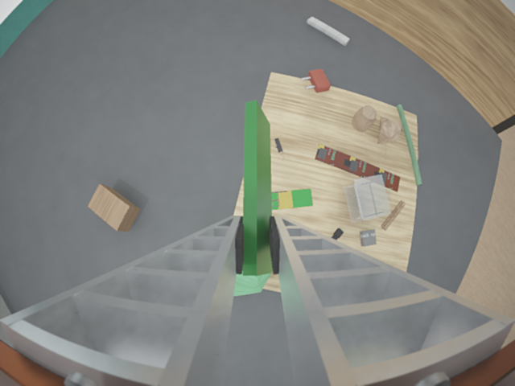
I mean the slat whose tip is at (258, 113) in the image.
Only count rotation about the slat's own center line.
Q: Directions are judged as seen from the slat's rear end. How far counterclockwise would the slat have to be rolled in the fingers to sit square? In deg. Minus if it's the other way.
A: -18.7
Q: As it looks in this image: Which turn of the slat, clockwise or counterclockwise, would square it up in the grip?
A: Clockwise
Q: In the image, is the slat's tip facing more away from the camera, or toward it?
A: Away
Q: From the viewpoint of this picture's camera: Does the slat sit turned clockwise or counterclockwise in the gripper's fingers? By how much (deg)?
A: Counterclockwise, 18.7°
